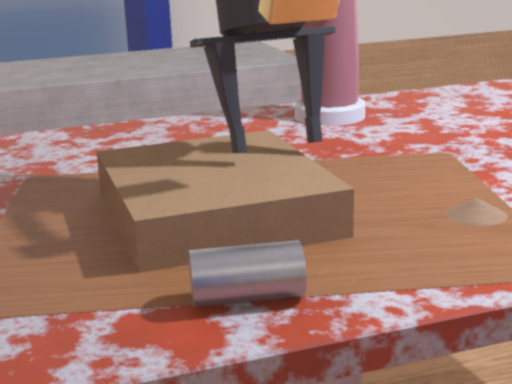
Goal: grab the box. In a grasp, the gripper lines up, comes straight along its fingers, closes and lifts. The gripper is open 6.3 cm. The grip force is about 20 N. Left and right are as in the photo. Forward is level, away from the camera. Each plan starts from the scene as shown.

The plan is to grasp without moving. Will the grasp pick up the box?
No

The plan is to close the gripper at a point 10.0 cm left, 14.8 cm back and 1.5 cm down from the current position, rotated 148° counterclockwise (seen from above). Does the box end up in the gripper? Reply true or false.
false
